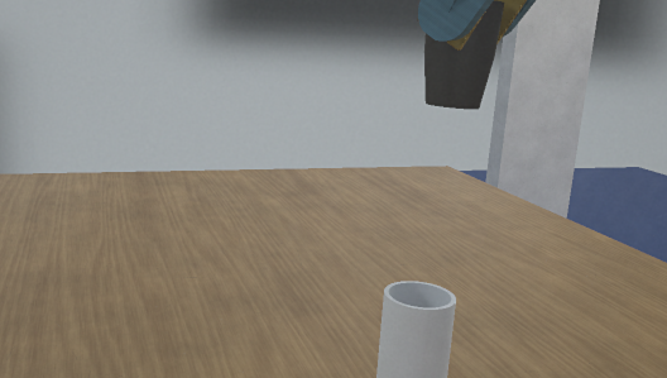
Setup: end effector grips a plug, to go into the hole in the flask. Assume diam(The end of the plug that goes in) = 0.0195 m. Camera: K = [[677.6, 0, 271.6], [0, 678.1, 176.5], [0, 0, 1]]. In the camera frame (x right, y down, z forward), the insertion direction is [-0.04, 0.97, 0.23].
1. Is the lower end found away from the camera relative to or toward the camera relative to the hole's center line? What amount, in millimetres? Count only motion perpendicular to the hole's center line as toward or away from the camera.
13 mm toward
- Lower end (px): (452, 106)
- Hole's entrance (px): (419, 294)
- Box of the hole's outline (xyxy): [388, 282, 451, 307]
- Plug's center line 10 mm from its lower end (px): (456, 71)
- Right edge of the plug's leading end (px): (479, 108)
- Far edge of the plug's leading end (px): (452, 104)
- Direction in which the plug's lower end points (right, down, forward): [-0.08, 0.98, 0.20]
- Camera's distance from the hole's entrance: 23.3 cm
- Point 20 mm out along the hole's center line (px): (425, 237)

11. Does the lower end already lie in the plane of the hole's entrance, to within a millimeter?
No
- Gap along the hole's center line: 65 mm
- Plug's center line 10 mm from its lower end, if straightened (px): (455, 71)
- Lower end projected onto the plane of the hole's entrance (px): (430, 312)
